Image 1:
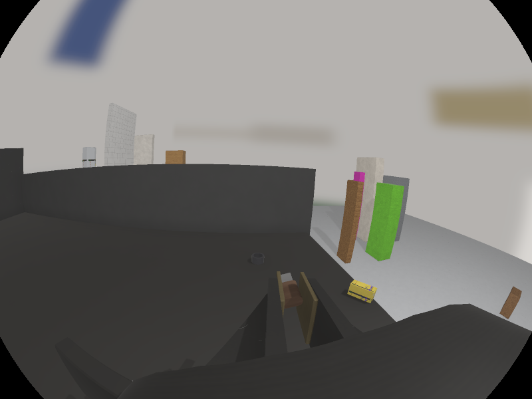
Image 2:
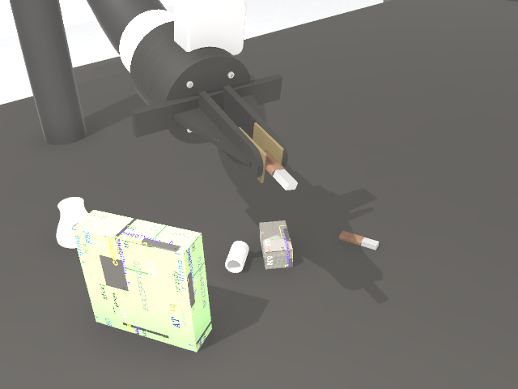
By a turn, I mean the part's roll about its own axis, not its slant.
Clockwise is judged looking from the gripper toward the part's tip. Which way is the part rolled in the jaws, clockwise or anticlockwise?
anticlockwise

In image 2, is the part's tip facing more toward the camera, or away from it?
toward

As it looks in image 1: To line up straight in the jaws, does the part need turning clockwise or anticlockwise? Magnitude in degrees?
16° clockwise
